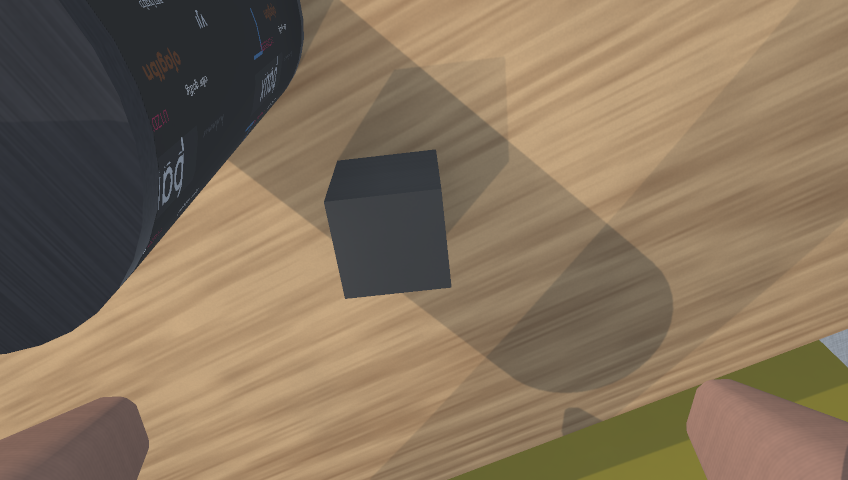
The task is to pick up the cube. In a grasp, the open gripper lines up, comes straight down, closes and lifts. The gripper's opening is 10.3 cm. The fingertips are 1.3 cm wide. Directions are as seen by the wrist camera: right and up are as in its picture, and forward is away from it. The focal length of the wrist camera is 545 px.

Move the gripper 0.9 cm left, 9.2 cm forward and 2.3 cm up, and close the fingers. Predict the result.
It's held firmly, and lifts cleanly.

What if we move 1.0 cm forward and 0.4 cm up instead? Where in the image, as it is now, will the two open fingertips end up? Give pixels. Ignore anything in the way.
(167, 385) and (667, 371)
